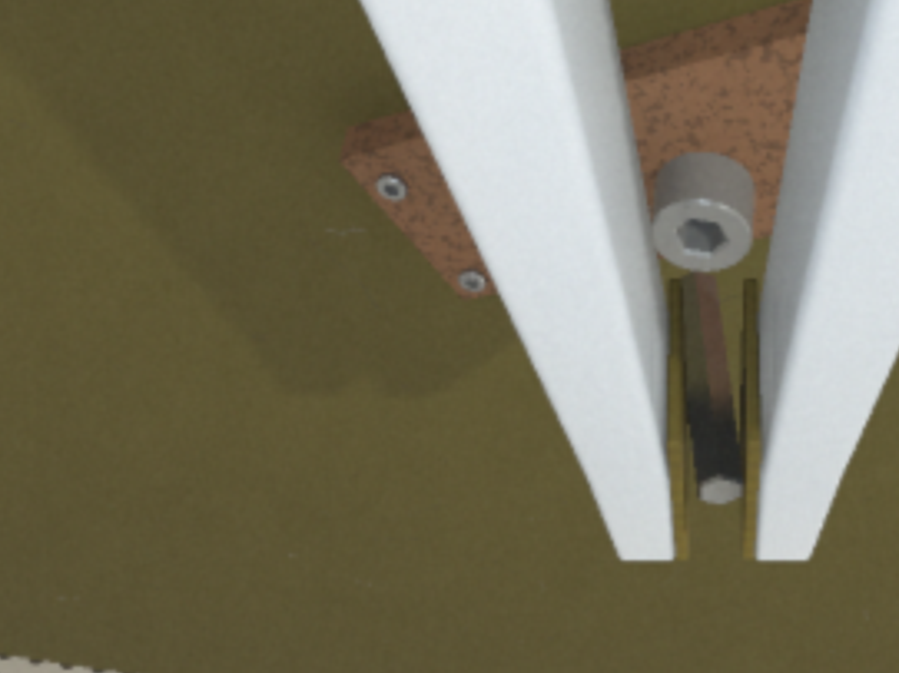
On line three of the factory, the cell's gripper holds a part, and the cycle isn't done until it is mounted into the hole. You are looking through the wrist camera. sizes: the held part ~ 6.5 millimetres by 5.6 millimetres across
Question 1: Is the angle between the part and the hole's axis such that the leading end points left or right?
Left
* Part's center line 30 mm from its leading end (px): (718, 472)

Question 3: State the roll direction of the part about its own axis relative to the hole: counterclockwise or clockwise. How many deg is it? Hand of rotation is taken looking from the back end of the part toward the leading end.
Clockwise, 21°

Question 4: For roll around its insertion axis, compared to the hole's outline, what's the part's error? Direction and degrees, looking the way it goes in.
Clockwise 21°
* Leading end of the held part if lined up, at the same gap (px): (695, 296)
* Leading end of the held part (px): (694, 285)
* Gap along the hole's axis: 10.0 mm
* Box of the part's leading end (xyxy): [673, 268, 715, 301]

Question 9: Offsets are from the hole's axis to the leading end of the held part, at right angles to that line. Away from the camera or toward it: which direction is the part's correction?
Away from the camera.

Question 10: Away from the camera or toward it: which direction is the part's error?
Toward the camera.
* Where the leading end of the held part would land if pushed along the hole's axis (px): (700, 226)

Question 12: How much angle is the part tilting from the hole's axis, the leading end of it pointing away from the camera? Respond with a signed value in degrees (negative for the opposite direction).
4
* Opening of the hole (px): (700, 238)
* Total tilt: 10°
